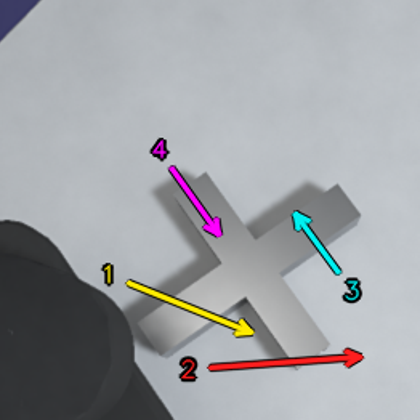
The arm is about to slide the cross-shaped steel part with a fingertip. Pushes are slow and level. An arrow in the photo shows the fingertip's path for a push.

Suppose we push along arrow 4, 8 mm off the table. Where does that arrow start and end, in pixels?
From [171, 168] to [218, 233]

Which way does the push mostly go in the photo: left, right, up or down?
down

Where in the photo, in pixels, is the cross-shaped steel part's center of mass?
[251, 271]

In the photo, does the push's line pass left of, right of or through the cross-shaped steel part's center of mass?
Through it

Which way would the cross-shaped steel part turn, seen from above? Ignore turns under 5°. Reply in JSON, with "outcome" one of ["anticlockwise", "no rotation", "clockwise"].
{"outcome": "no rotation"}
